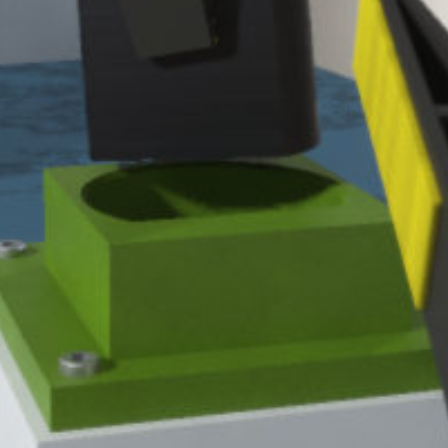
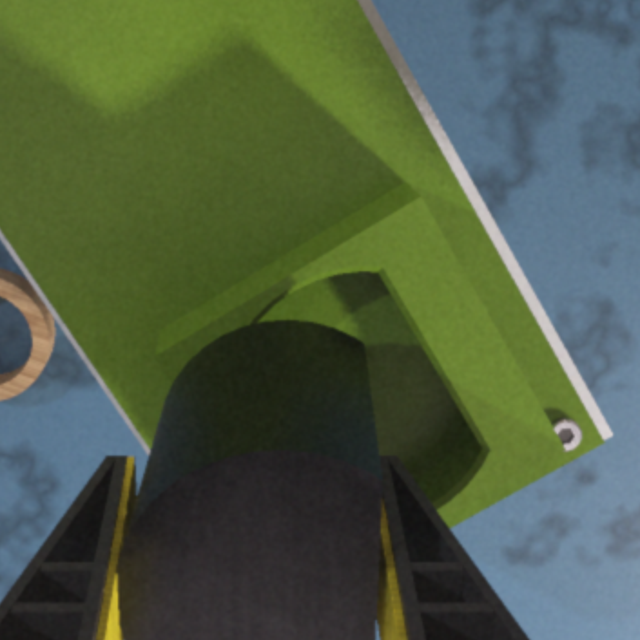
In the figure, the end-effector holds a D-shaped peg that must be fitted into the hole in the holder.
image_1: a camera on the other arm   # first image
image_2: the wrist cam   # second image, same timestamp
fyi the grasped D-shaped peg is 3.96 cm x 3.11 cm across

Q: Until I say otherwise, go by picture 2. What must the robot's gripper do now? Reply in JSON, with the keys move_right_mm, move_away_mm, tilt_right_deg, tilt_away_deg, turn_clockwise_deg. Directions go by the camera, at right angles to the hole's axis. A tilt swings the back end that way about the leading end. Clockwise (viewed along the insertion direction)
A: {"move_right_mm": 12.7, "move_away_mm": -1.9, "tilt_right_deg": 4, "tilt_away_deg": -4, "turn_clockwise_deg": -32}
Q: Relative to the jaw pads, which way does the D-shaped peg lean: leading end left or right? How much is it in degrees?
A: right, 2°
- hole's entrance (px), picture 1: [214, 192]
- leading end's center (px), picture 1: [204, 148]
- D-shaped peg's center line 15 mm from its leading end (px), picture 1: [197, 60]
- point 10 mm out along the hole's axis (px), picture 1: [214, 131]
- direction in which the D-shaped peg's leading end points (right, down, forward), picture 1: [0.08, 1.00, -0.03]
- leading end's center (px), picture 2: [287, 441]
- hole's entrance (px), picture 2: [362, 404]
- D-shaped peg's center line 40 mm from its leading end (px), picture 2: [282, 577]
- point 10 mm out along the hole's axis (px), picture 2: [369, 424]
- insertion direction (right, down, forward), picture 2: [-0.01, -0.29, 0.96]
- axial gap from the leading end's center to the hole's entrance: 4 mm
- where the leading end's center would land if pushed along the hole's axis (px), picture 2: [286, 432]
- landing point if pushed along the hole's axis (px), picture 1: [204, 172]
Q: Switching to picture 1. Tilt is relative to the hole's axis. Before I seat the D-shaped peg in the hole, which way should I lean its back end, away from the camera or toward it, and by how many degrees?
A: Toward the camera, by 4 degrees.
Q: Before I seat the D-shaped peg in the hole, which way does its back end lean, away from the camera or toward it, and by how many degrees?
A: Away from the camera, by 4 degrees.
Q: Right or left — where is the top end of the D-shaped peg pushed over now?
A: It is pushed over to the left.
